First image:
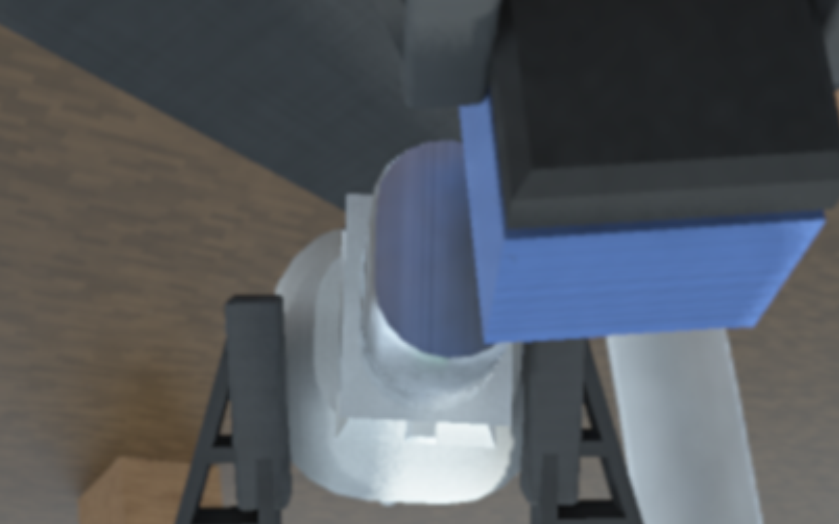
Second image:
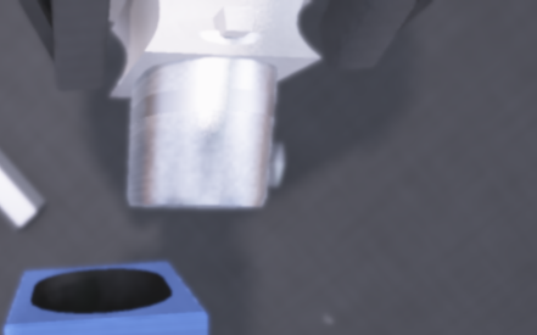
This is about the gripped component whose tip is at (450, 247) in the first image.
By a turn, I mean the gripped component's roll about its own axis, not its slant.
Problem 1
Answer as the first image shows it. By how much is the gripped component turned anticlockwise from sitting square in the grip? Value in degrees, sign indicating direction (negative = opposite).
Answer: -3
